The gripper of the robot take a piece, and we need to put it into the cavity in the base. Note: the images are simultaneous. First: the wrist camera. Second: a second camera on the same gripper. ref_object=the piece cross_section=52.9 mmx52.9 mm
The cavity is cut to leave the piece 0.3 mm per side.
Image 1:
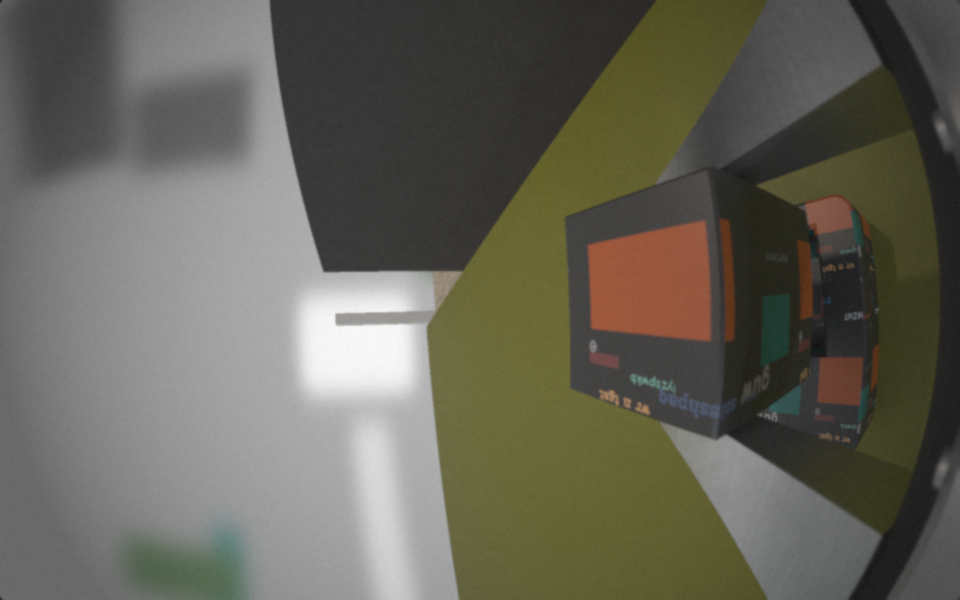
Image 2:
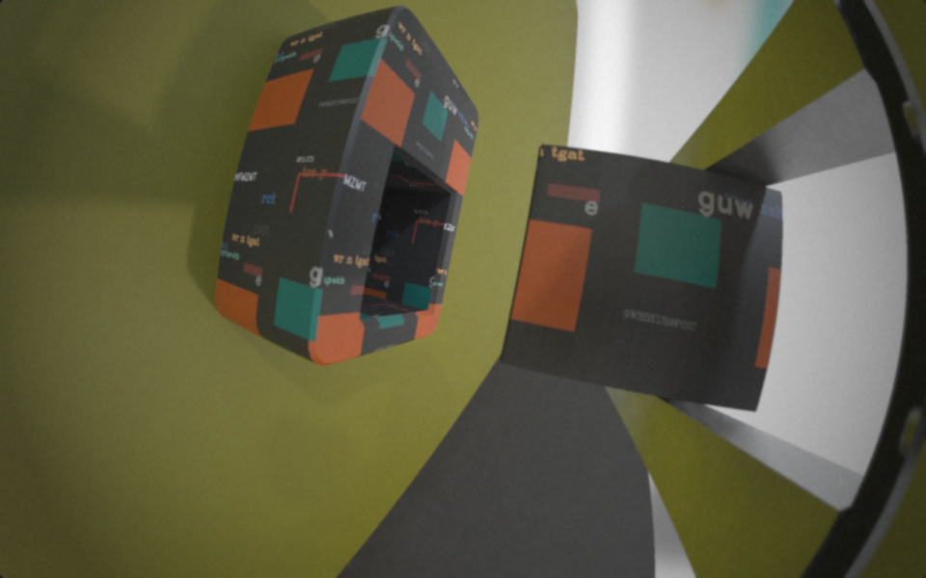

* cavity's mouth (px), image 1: [771, 295]
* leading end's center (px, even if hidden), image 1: [748, 295]
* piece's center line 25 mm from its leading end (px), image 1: [714, 298]
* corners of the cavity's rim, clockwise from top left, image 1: [723, 248], [813, 228], [822, 353], [730, 351]
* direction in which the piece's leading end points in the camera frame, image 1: [0.94, -0.04, 0.34]
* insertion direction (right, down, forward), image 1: [0.95, -0.02, 0.31]
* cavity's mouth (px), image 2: [416, 245]
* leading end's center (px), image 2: [535, 264]
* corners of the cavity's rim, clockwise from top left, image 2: [396, 151], [455, 194], [432, 311], [362, 321]
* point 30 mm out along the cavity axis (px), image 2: [494, 259]
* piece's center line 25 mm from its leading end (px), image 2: [617, 279]
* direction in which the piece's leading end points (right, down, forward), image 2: [-0.92, -0.18, 0.34]
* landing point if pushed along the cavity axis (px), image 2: [404, 240]
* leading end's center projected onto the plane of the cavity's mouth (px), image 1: [789, 294]

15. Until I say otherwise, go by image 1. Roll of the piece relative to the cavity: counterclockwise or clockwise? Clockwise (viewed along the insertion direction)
clockwise

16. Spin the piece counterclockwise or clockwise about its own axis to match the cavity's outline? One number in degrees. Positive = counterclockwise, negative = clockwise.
+4

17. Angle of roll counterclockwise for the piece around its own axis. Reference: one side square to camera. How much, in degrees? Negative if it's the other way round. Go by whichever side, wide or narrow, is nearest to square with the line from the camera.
-3

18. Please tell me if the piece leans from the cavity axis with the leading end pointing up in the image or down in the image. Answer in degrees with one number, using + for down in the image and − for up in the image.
-1

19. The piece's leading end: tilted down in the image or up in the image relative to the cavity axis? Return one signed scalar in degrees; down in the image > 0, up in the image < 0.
-1

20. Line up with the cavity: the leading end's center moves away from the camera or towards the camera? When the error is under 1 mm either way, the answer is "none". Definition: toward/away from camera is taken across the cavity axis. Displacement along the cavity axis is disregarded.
away

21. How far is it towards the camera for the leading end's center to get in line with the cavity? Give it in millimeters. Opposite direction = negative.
-10

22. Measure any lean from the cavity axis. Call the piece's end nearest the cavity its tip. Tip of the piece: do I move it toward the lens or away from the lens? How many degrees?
Toward the lens, 2°

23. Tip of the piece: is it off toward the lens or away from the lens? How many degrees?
Away from the lens, 2°

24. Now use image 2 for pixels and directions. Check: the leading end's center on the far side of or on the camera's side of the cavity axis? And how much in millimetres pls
10 mm to the camera's side

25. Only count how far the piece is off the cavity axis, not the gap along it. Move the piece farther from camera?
Yes
